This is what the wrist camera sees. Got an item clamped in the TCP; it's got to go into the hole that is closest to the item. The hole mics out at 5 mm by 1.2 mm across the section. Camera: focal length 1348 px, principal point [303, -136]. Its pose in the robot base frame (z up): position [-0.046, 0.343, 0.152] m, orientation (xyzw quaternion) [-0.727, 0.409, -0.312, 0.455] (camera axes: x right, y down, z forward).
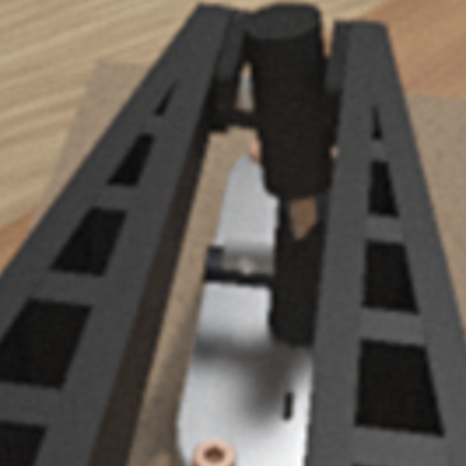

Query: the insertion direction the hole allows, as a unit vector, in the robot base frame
[0.00, 0.00, -1.00]

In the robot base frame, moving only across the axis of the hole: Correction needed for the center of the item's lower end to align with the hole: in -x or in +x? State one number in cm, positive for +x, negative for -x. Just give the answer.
+0.02

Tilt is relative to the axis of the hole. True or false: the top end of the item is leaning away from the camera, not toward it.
True

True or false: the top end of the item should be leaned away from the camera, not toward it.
False

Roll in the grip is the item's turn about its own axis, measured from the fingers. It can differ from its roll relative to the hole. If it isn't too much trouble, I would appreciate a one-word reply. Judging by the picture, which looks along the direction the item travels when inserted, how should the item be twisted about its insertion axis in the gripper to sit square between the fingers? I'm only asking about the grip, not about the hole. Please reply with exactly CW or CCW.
CCW

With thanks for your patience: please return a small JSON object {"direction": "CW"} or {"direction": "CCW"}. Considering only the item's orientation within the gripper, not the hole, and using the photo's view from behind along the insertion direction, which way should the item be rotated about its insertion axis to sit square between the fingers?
{"direction": "CCW"}

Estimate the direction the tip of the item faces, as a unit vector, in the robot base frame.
[0.02, -0.18, -0.98]

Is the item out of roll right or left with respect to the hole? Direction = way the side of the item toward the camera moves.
Left

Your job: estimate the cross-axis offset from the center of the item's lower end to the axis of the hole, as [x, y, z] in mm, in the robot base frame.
[0.2, -0.1, 0.0]

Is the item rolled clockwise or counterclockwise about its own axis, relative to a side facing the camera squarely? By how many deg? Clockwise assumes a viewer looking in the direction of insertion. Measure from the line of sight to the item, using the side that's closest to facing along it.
Can't tell exactly from this view: somewhere between 50° clockwise and 19° clockwise. A closer look or another angle would help.

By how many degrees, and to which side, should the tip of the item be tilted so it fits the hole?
10° to the left

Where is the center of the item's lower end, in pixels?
[305, 228]

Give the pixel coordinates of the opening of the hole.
[288, 406]

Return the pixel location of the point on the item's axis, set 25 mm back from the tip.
[284, 39]

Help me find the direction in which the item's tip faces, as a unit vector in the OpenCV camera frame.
[0.09, 0.94, 0.33]

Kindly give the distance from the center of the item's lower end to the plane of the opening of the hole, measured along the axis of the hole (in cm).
2.77 cm

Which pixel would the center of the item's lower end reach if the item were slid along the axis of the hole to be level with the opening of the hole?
[287, 406]

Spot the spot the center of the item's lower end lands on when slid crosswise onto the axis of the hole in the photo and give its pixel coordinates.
[306, 228]
